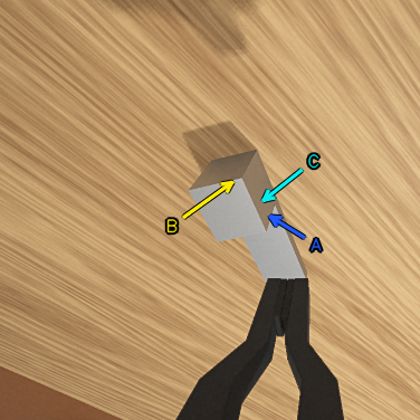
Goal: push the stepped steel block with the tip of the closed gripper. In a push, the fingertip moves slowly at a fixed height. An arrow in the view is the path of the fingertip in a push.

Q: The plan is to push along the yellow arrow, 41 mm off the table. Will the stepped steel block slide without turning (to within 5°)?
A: No
